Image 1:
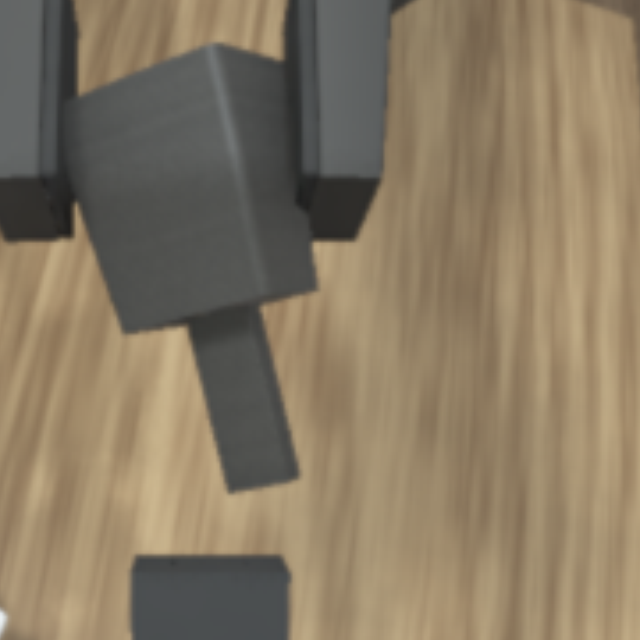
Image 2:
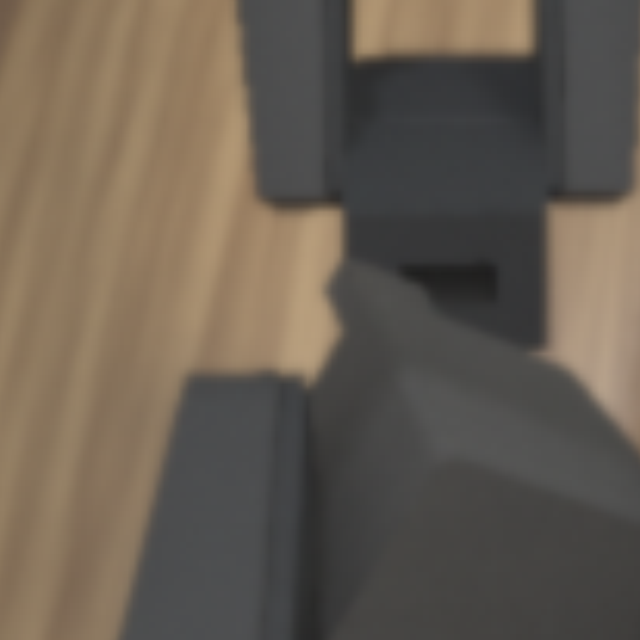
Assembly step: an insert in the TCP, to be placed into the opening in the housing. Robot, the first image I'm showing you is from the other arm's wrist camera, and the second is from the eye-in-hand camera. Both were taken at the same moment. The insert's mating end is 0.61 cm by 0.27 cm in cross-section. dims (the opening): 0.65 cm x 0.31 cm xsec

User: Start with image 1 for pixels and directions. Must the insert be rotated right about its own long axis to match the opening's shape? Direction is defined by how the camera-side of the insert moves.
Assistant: yes
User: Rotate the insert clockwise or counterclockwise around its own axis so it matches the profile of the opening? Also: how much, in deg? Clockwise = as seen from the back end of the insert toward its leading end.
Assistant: counterclockwise, 30 deg
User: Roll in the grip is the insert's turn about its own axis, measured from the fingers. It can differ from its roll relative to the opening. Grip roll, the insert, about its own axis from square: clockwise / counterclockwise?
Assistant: clockwise
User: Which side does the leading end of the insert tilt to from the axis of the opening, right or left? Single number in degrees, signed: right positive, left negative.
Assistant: 14
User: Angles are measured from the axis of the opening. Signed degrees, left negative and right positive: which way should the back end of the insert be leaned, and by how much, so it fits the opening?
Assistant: +14°
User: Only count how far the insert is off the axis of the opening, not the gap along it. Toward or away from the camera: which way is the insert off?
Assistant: Toward the camera
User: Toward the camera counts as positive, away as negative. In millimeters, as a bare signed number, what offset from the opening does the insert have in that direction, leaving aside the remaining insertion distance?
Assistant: 3
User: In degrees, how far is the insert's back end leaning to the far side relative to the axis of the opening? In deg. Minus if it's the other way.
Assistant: 1
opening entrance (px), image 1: x=209, y=562
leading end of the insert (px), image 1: x=264, y=486
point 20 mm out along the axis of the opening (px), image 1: x=210, y=335
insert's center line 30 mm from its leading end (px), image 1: x=180, y=148
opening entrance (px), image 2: x=446, y=284
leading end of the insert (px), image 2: x=372, y=287
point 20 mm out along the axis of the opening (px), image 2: x=448, y=433
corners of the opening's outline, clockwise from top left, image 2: x=397, y=264, x=495, y=262, x=496, y=304, x=398, y=305
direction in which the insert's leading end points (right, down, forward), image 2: [-0.24, -0.51, 0.82]
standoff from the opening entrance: 7 mm
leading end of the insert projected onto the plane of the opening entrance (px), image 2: x=375, y=240
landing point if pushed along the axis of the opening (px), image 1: x=263, y=568
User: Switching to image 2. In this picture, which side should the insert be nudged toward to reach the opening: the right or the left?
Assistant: It should be nudged toward the right.
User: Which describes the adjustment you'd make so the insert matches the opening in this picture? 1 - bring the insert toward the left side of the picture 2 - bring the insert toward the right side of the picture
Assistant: 2
